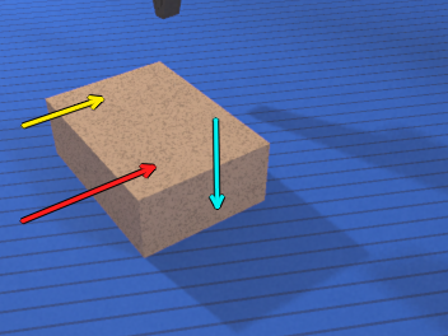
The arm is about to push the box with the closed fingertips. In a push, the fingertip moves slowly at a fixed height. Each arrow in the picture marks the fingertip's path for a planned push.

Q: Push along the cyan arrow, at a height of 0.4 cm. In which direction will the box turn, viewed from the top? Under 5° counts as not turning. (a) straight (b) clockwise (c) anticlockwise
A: b
